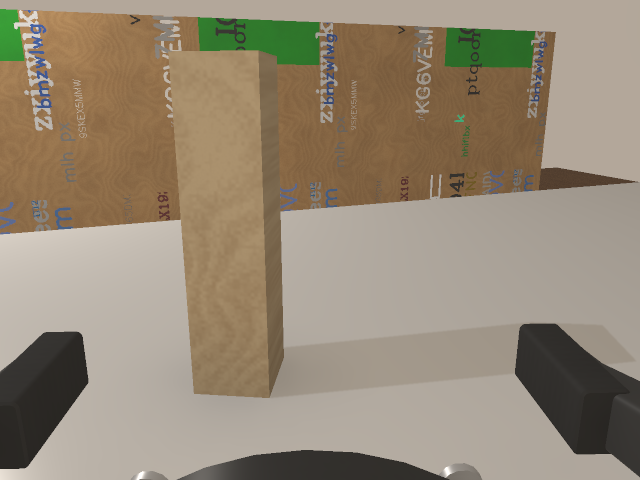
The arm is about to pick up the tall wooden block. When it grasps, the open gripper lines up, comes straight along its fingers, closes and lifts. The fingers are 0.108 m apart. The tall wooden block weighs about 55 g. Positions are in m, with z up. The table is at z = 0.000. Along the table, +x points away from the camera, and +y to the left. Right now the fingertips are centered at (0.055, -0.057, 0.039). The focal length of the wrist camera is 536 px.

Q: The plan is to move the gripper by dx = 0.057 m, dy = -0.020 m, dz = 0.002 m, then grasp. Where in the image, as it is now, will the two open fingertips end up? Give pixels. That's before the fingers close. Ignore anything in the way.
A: (212, 275) and (517, 271)

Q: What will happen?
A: A finger hits the tall wooden block on the way in.
